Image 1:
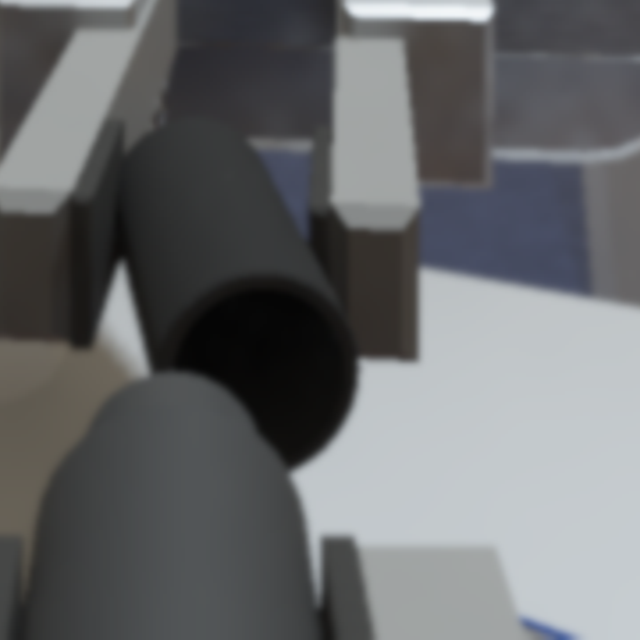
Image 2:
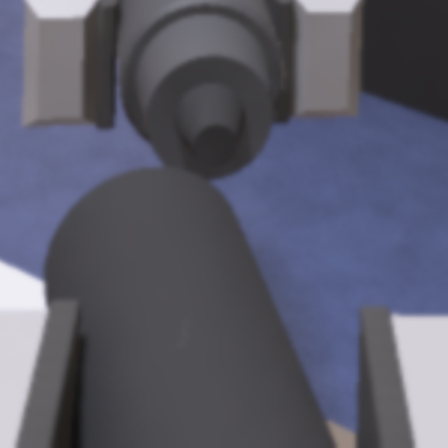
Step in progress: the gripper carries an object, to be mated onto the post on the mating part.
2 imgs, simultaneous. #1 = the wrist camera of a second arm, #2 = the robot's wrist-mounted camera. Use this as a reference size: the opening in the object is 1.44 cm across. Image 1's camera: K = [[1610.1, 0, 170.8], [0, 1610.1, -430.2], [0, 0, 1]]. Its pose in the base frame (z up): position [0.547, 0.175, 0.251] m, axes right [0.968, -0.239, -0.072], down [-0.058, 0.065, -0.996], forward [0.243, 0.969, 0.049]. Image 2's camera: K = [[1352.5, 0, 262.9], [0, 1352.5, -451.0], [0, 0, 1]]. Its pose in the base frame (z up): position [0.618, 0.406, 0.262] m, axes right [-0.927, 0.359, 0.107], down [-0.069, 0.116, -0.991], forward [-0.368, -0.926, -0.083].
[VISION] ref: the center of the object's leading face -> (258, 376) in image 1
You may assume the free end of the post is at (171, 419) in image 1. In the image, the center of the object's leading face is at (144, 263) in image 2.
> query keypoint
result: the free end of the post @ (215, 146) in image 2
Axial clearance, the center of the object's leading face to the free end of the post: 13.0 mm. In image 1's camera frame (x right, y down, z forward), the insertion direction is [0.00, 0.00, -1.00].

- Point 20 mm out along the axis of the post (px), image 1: (171, 295)
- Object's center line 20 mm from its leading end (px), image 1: (219, 273)
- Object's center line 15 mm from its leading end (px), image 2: (179, 380)
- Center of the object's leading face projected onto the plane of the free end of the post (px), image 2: (138, 184)
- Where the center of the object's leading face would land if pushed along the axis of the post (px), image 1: (268, 465)
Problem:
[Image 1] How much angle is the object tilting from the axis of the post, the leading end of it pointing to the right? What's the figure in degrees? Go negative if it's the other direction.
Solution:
7.5
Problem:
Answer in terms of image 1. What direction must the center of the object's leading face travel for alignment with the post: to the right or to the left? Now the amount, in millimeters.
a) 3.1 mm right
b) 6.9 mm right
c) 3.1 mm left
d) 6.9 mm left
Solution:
d
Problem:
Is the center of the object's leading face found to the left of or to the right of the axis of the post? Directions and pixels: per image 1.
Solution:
Right
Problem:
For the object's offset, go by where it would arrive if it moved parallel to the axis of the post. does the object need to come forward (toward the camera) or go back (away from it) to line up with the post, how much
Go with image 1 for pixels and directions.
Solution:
forward, 3.8 mm
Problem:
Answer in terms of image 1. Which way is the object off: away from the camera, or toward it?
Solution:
away
